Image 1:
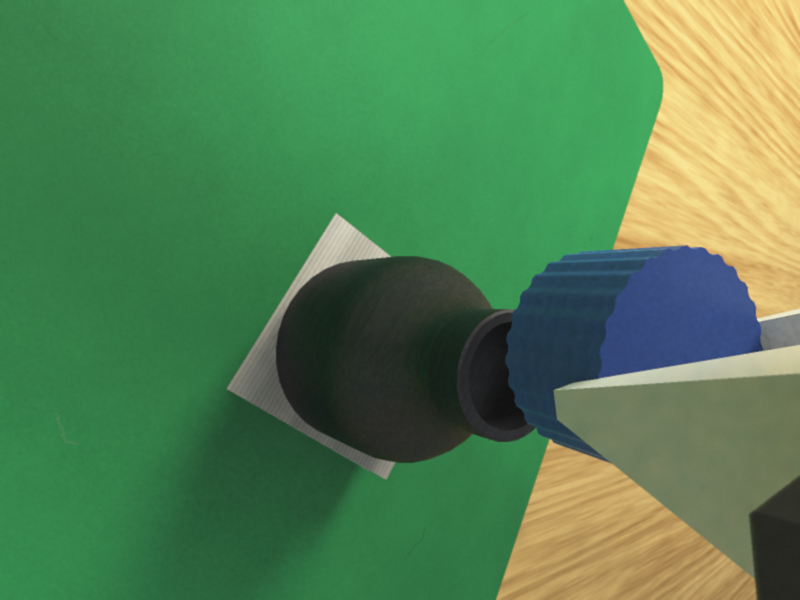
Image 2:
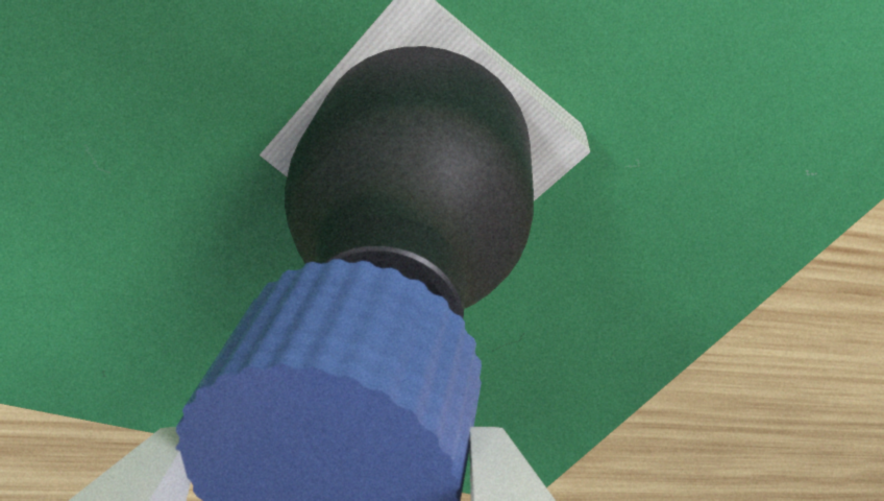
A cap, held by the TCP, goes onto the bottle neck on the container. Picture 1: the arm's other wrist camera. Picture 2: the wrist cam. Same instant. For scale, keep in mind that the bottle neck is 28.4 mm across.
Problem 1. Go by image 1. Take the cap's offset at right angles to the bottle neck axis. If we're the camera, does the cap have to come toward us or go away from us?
away from us
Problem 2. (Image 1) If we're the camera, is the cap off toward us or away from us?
toward us
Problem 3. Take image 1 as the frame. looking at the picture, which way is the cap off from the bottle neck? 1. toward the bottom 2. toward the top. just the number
2
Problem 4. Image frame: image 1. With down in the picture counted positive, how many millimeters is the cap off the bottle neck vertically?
-7.1 mm
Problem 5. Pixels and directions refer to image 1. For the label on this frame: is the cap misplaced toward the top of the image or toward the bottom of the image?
Top
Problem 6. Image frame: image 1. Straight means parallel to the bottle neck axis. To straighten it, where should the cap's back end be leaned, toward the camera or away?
It should be leaned away from the camera.
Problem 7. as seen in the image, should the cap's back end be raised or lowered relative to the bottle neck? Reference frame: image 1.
it should be raised.
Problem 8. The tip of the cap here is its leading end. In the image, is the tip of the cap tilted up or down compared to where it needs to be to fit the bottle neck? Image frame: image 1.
up
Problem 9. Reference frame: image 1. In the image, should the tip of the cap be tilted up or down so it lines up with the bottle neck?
down
